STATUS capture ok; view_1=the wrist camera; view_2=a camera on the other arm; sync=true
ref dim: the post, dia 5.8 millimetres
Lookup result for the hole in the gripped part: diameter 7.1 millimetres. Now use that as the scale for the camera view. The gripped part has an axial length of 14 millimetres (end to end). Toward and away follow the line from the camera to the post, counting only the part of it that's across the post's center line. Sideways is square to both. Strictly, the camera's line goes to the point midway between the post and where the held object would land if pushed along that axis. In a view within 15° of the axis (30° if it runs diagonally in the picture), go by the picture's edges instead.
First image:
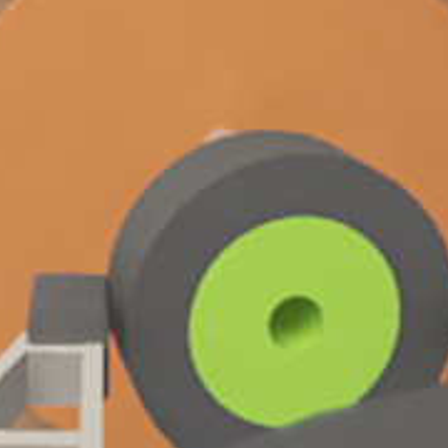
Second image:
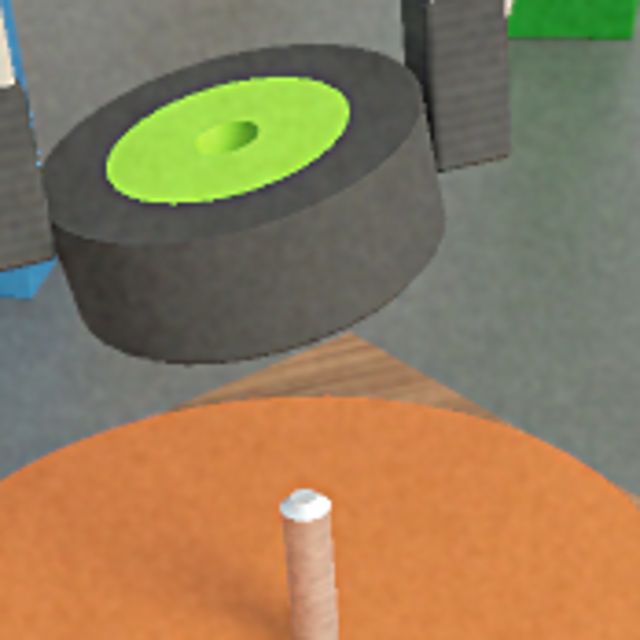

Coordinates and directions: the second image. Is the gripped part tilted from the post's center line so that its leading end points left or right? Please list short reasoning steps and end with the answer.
Leading end at (261, 260)
10 mm back along its center line: (237, 176)
If it were straight, that would be at (252, 171)
The difference has a component of 15.5 px left
At about 9.36 px/mm, that's 15.5 / 9.36 = 1.7 mm
Its tail end leans asin(1.7 / 10) = 10° that way, so its leading end points right
So: Right

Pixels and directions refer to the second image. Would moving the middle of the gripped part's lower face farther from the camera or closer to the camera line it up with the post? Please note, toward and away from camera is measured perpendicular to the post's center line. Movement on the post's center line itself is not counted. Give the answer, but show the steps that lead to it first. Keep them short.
The second image: leading end at (261, 260), post at (304, 496)
The first image: leading end at (258, 281), post at (236, 172)
Let g be the gap along the axis, d the offset away from the second image's camera, and s the offset to the right in the second image
s ≈ -2.5 mm
In the second image it looks 26.1 mm out along the axis: 0.84 g + 0.54 d = 26.1
In the first image it looks -4.3 mm across the axis (right is positive): -0.74 d - 0.68 s = -4.3
Solving: g = 25.9 mm, d = 8.1 mm
So: Closer

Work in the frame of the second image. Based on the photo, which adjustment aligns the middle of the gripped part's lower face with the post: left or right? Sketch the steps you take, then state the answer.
Leading end at (261, 260), post at (304, 496)
Gap along the axis ≈ 25.8 mm
Pushed straight on, it lands at (280, 461)
Its miss has a component of 20.6 px left
Scale that way ≈ 8.39 px/mm
Offset = 20.6 / 8.39 = 2.5 mm
So: Right

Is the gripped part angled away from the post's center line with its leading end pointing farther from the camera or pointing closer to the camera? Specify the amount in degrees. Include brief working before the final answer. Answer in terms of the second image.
If it were straight, the gripped part would be seen about 65° from end-on
It's seen about 63° from end-on
Its tail end leans 65 - 63 = 2° closer to the camera, so its leading end points farther from the camera
So: 2° farther

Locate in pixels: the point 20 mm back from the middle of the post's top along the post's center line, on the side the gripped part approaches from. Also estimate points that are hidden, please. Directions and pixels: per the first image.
(255, 207)

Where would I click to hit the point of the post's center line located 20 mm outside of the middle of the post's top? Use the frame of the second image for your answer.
(290, 341)

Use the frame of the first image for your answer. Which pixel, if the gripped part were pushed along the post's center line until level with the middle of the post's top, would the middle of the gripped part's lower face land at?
(233, 225)
